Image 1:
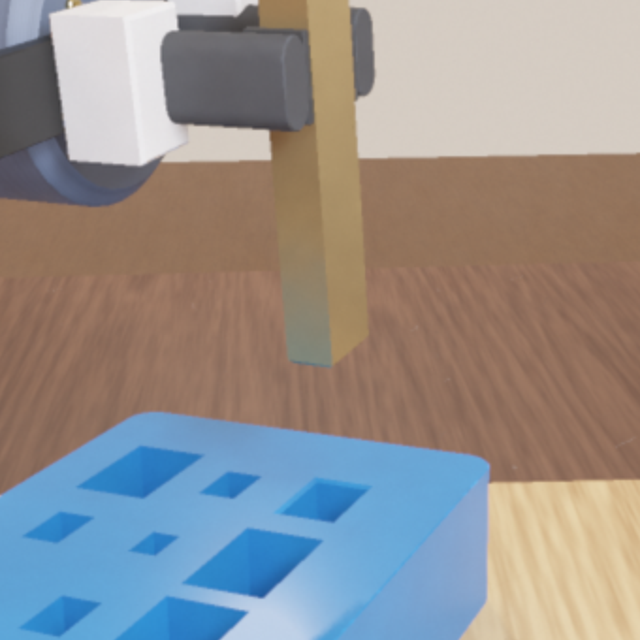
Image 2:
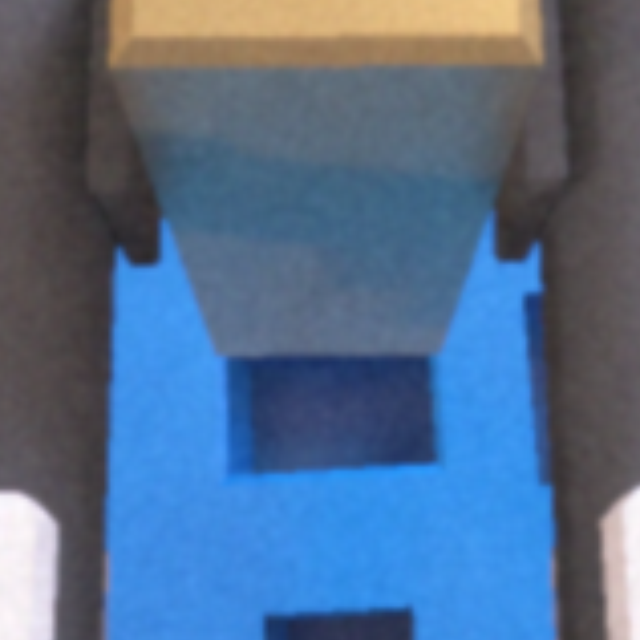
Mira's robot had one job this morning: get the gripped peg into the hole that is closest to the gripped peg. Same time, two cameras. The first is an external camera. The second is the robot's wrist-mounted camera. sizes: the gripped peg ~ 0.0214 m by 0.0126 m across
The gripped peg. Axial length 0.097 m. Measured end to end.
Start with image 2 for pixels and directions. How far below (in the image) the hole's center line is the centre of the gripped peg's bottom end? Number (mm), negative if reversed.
-5
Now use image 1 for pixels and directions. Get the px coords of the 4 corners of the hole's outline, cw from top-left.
(277, 512), (316, 479), (368, 486), (331, 521)
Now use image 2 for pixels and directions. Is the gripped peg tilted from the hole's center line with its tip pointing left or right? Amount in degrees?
6° left
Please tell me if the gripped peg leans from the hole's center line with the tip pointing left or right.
Left
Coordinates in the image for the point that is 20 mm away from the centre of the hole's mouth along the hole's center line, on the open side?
(310, 376)
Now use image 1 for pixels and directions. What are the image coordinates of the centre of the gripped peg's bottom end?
(329, 351)
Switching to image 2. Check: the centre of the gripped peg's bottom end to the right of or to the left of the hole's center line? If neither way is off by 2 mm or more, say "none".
Right
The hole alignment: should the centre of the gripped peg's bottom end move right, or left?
Left
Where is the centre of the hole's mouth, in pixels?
(328, 400)
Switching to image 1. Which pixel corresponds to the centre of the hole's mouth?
(324, 499)
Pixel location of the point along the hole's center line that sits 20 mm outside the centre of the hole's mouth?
(322, 429)
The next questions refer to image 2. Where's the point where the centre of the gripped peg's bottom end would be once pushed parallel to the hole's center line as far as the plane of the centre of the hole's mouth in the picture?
(363, 358)
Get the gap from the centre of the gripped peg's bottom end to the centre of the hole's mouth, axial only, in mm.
44
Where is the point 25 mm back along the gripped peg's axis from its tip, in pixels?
(327, 236)
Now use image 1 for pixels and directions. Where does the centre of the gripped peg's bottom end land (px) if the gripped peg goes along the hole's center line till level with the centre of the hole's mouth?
(332, 507)
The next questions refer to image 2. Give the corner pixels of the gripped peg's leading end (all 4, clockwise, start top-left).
(230, 238), (424, 236), (427, 343), (229, 344)
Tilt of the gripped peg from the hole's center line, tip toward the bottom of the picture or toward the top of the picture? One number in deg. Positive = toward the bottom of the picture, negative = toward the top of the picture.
0
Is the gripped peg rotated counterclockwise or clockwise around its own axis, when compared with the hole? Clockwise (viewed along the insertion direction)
Clockwise
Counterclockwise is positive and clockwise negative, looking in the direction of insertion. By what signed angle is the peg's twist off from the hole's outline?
-2°
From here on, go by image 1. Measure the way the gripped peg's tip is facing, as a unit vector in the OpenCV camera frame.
[0.04, 0.92, 0.39]
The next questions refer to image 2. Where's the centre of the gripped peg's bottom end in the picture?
(327, 290)
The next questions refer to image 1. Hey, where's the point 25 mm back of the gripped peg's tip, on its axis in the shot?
(322, 259)
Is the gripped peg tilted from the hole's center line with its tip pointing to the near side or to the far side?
Far side
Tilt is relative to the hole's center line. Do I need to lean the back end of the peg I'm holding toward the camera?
No.
